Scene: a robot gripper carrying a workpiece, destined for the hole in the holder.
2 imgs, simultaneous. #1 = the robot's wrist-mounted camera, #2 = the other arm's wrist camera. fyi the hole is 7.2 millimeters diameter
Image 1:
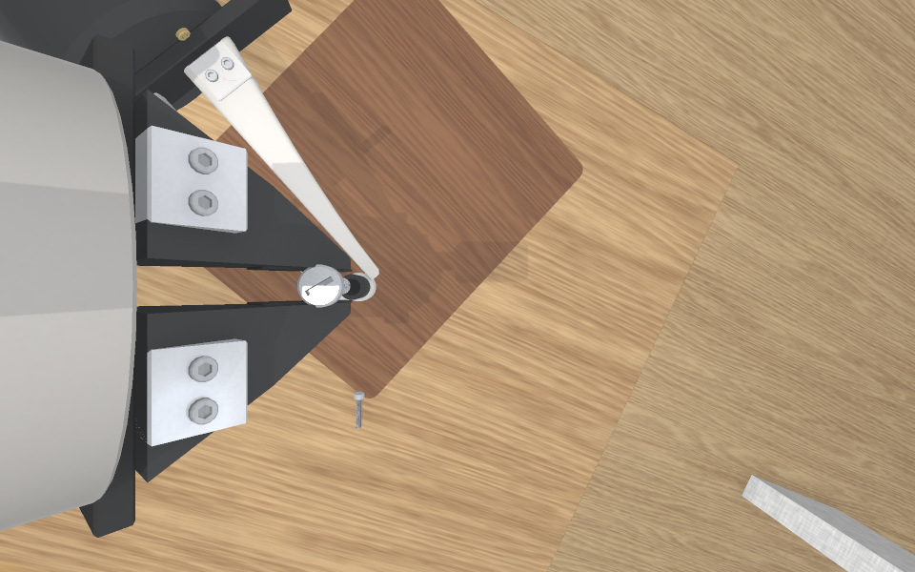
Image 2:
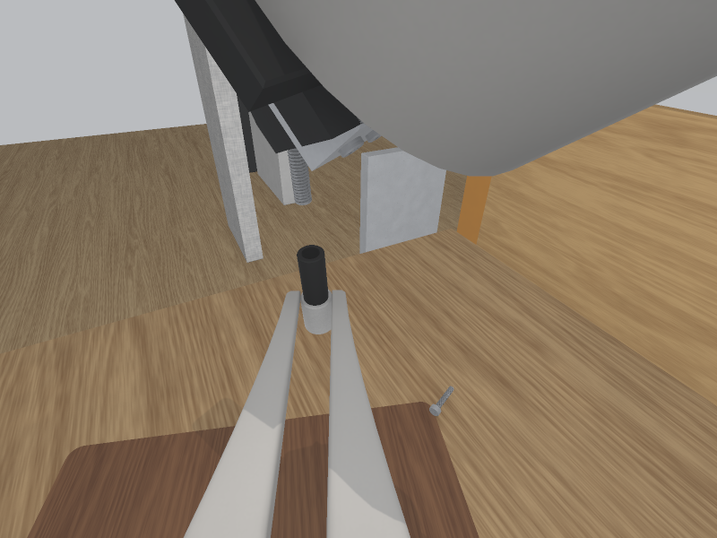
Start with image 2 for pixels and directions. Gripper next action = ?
It's lined up and straight, so slide it straight in.
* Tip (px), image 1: (342, 285)
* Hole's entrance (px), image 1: (351, 287)
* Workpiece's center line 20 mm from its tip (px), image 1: (332, 285)
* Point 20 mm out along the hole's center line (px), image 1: (344, 287)
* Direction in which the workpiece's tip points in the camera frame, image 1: [-0.12, 0.00, 0.99]
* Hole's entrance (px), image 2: (310, 252)
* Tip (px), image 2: (303, 200)
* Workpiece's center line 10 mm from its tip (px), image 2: (299, 174)
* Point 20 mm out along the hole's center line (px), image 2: (305, 209)
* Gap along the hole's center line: 23.7 mm
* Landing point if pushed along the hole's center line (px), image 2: (310, 253)
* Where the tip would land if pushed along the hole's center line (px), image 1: (351, 285)
